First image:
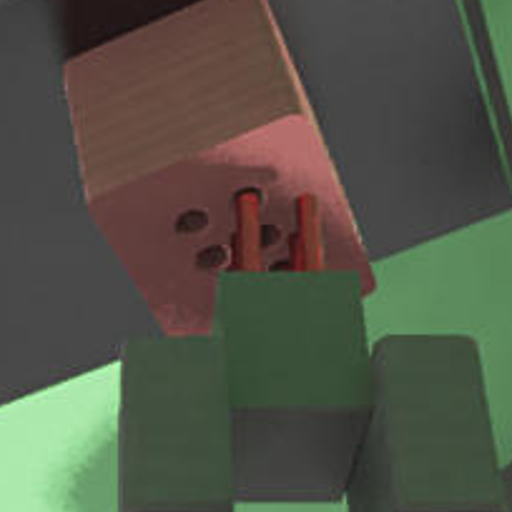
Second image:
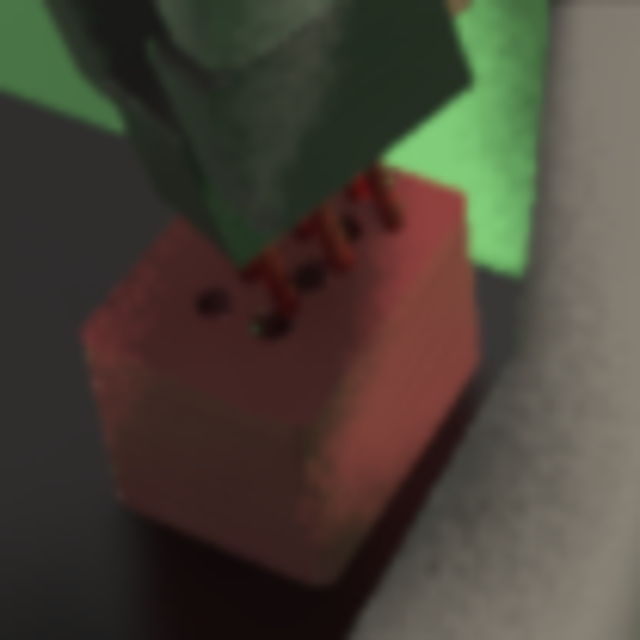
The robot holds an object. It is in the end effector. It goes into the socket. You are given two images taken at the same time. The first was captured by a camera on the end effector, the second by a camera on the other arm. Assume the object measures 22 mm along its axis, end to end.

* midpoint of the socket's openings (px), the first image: (239, 248)
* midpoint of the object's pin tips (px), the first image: (269, 236)
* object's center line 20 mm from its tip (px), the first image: (286, 435)
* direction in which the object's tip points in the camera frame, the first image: [-0.01, -0.85, 0.52]
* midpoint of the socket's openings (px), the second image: (280, 263)
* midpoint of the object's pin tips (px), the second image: (324, 249)
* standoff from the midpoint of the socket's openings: 1.5 mm
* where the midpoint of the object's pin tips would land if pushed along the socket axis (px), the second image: (326, 262)
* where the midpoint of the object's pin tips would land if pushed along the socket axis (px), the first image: (266, 225)

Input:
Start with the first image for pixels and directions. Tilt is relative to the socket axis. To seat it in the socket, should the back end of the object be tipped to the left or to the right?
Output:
right

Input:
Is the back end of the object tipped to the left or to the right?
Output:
left

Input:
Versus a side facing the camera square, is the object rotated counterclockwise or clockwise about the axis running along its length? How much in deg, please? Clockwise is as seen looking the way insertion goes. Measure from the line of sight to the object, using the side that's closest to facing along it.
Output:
clockwise, 9°

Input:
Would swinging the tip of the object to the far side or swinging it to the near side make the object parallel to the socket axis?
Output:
far side

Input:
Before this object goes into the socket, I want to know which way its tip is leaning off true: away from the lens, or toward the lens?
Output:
Toward the lens

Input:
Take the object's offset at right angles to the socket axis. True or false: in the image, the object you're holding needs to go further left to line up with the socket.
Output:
True

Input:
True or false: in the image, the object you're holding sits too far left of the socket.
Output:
False

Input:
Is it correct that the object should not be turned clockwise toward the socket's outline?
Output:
Yes

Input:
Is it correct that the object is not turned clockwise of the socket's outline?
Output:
No

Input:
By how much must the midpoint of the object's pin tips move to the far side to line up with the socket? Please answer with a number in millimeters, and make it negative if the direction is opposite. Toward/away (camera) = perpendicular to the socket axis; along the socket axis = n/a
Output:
1.9

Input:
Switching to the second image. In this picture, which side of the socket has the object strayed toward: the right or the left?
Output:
It has strayed toward the right.
